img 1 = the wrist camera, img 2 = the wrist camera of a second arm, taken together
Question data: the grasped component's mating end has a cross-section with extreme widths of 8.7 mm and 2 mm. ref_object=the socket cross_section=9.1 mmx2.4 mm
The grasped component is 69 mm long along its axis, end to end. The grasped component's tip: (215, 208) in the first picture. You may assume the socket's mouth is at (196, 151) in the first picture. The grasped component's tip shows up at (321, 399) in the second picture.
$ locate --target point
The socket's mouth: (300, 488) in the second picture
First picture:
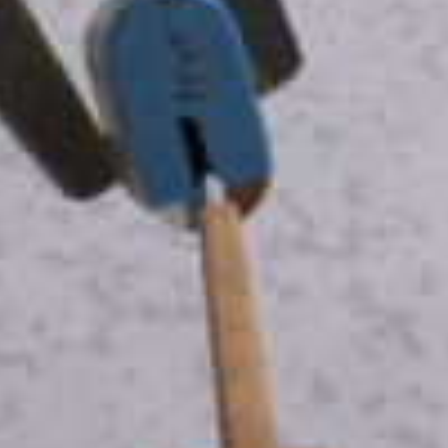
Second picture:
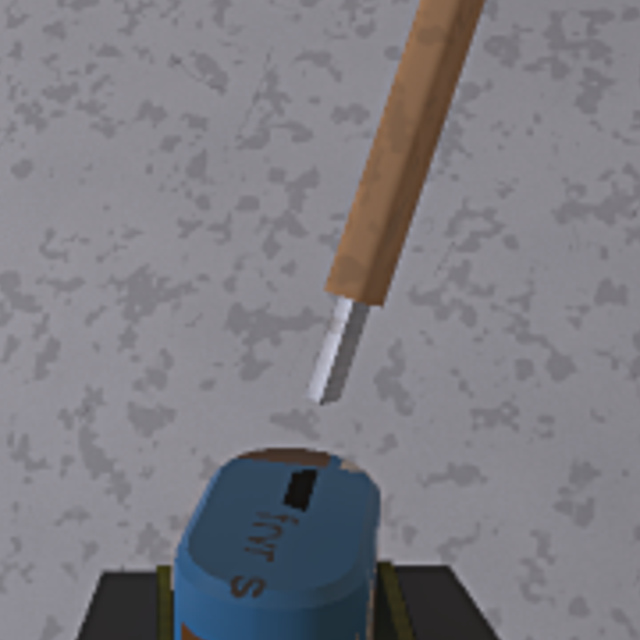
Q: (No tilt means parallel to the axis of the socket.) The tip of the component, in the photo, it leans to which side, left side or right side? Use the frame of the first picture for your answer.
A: right
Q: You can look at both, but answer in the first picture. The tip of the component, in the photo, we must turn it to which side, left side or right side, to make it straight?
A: left
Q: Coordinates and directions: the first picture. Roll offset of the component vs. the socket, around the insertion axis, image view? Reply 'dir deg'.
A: cw 9
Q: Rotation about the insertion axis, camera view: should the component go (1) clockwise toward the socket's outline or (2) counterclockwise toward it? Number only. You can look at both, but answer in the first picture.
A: 2
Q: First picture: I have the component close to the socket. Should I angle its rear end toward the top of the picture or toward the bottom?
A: Top
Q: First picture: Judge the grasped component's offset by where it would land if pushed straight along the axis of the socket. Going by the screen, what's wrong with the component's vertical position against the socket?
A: It's low
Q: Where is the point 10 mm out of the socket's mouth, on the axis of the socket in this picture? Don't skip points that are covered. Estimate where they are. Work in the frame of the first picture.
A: (216, 159)
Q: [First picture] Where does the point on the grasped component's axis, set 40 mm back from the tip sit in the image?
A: (241, 405)
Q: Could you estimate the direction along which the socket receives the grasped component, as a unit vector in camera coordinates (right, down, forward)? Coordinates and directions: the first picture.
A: [-0.19, -0.02, 0.98]
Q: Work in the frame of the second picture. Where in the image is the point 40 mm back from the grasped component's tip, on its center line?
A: (450, 10)
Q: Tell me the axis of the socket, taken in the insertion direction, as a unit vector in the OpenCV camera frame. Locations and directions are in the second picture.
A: [-0.01, 0.98, 0.20]
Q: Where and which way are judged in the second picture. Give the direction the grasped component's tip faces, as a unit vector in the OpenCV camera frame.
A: [-0.32, 0.95, -0.01]
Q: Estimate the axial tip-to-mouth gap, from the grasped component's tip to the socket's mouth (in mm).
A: 6.8 mm
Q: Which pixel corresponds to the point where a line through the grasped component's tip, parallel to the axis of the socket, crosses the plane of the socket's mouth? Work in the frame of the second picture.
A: (318, 464)
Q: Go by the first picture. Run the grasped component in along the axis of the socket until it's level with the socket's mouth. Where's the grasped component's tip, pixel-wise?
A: (201, 200)
